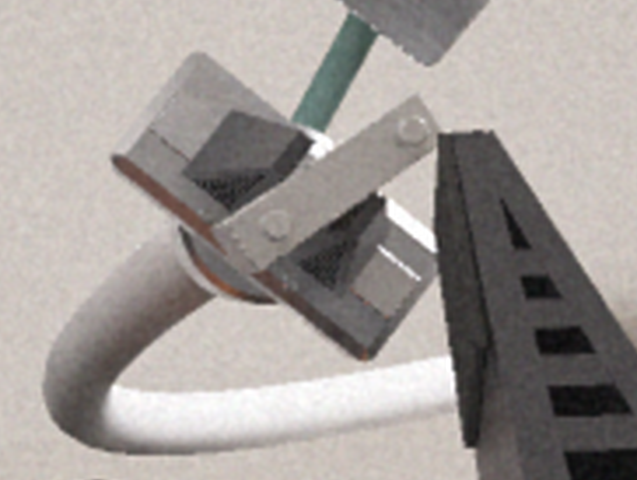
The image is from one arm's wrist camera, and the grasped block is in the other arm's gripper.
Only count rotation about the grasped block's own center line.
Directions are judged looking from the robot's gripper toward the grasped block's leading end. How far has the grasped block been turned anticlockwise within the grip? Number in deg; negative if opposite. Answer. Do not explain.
17.2
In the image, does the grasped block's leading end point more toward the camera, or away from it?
toward
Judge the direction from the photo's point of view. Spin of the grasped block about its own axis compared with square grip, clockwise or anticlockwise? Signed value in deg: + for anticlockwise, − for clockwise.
-17.2
